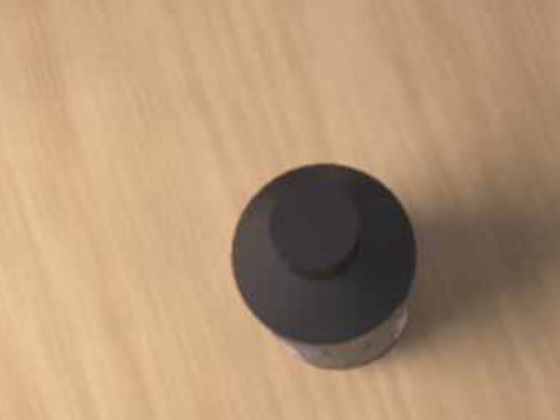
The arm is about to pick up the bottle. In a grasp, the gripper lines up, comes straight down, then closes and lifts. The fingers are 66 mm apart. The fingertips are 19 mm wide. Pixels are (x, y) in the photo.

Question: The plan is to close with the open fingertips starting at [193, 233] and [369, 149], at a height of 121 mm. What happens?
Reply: It slips out of the fingers as they lift.
